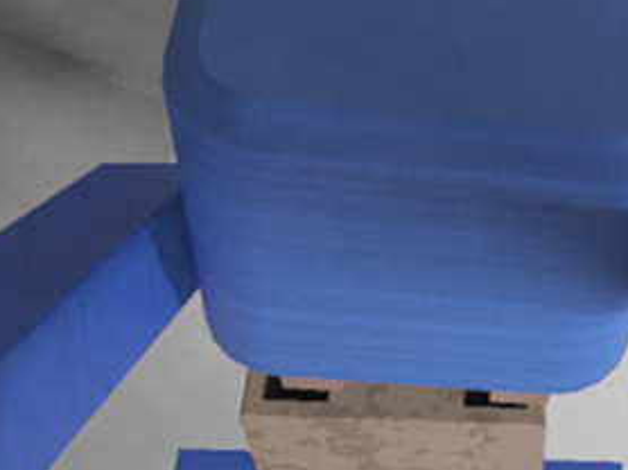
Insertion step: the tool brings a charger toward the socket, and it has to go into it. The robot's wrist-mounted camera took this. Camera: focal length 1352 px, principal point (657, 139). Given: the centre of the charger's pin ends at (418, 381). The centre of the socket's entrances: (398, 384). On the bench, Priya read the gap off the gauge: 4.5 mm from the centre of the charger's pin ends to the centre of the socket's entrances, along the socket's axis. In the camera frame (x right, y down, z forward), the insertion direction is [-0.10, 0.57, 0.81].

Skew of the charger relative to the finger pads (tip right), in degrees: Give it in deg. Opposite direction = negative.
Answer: -9
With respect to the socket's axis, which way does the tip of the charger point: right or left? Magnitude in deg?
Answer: left, 5°
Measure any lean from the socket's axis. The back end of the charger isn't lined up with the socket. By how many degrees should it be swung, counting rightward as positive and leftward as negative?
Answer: -5°
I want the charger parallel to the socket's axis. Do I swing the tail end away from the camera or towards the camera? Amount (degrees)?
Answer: 0°
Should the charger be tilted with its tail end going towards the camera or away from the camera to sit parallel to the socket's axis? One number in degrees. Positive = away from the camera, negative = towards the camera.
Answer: 0
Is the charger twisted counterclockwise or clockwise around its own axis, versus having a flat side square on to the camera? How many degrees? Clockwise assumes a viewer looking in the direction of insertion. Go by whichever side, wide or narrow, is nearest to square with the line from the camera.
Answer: clockwise, 1°
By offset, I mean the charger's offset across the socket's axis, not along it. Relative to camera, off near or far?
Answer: Near
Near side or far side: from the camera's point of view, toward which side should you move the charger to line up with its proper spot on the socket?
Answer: Far side
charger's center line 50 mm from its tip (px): (441, 101)
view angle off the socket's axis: 25°
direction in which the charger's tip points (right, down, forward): [-0.18, 0.59, 0.79]
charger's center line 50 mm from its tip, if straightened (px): (390, 109)
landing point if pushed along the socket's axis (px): (420, 398)
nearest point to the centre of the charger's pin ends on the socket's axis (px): (395, 366)
